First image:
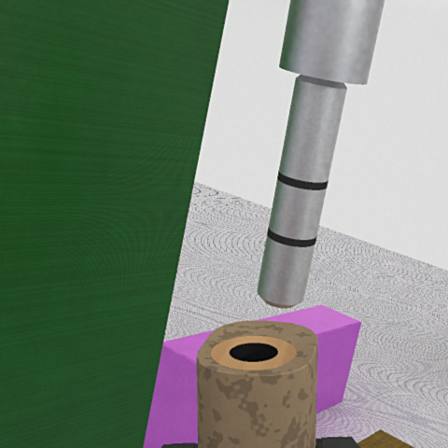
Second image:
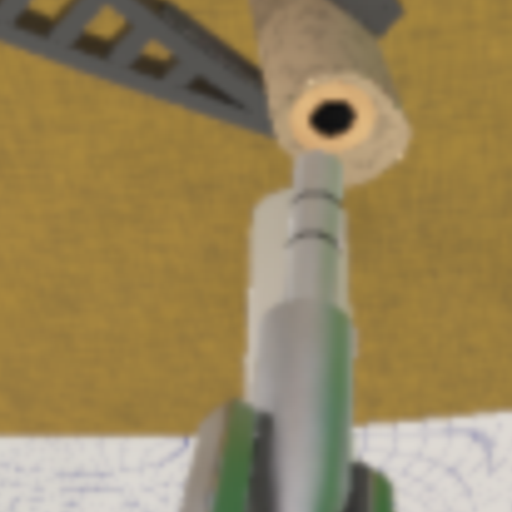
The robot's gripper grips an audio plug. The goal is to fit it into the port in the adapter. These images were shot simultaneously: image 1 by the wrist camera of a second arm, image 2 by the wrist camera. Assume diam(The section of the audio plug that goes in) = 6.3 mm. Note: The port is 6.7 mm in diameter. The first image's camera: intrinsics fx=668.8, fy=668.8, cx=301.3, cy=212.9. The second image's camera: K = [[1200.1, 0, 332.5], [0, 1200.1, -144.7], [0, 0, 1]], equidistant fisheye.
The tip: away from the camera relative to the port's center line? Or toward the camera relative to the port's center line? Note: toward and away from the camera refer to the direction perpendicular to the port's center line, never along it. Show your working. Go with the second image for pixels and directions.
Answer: The second image: tip at (319, 164), port at (332, 118)
The first image: tip at (279, 300), port at (253, 352)
Let g be the gap along the axis, d the offset away from the second image's camera, and s the offset to the right in the second image
s ≈ -3.3 mm
In the second image it looks 5.4 mm out along the axis: 0.59 g + 0.81 d + 0.01 s = 5.4
In the first image it looks 6.7 mm out along the axis: 0.92 g + 0.32 d + 0.23 s = 6.7
Solving: g = 7.7 mm, d = 1.1 mm
So: Away

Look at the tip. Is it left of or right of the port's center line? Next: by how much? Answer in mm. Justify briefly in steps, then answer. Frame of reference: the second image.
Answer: Tip at (319, 164), port at (332, 118)
Gap along the axis ≈ 7.6 mm
Pushed straight in, it lands at (311, 131)
Its miss has a component of 24.3 px left
Scale that way ≈ 7.34 px/mm
Offset = 24.3 / 7.34 = 3.3 mm
So: Left, 3.3 mm

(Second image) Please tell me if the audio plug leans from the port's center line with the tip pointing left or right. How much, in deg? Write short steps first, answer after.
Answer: Tip at (319, 164)
50 mm back along its center line: (296, 473)
If it were straight, that would be at (392, 456)
The difference has a component of 98.5 px left
At about 10.08 px/mm, that's 98.5 / 10.08 = 9.8 mm
Its rear end leans asin(9.8 / 50) = 11° that way, so its tip points right
So: Right, 11°
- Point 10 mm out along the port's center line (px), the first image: (253, 281)
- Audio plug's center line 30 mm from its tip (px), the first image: (323, 75)
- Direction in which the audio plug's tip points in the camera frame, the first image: [-0.18, 0.94, 0.29]
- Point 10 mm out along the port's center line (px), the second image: (344, 161)
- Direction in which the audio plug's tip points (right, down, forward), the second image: [0.04, -0.42, 0.91]
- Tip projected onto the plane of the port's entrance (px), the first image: (278, 354)

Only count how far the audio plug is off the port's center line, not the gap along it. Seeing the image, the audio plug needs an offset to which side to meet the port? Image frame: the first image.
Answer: The left

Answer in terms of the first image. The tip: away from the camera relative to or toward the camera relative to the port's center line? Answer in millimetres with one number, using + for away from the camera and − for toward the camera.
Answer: -0.9

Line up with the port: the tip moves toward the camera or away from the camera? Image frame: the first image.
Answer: Away
